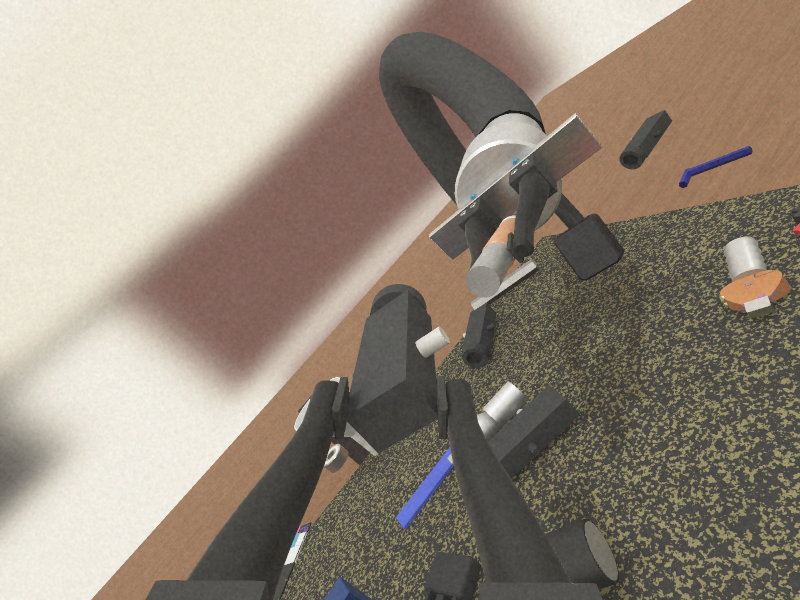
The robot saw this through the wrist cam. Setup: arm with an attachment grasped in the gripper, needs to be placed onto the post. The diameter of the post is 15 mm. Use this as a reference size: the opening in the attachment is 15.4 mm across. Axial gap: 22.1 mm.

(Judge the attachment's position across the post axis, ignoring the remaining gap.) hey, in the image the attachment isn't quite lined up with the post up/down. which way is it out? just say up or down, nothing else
down
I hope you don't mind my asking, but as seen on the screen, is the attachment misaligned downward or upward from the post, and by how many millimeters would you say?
Downward, 9 mm
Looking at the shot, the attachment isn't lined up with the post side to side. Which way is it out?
Left
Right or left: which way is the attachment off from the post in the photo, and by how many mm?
Left, 30 mm
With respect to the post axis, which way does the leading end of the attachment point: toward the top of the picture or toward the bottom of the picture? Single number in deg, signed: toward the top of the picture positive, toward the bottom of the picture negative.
-4
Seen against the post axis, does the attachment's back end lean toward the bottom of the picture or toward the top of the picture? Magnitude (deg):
Up, 4 degrees
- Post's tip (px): [482, 282]
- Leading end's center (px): [399, 309]
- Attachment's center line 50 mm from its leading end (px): [394, 374]
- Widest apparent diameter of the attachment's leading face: 55 px
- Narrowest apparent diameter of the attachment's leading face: 49 px
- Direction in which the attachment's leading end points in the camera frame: [0.03, -0.40, 0.92]
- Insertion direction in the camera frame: [0.39, -0.42, 0.82]
